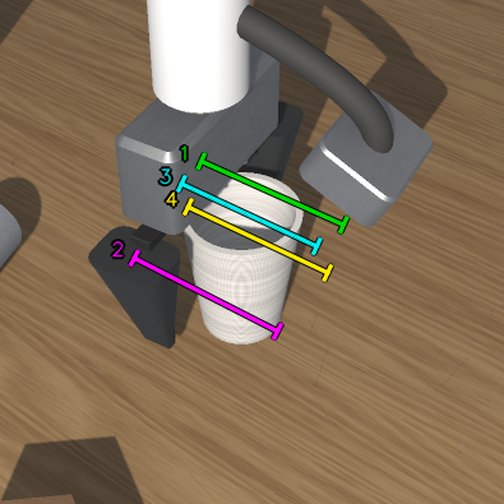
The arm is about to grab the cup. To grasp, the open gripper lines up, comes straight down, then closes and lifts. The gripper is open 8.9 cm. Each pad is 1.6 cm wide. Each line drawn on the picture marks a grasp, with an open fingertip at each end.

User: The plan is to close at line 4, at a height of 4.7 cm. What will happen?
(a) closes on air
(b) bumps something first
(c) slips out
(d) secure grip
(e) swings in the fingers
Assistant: d
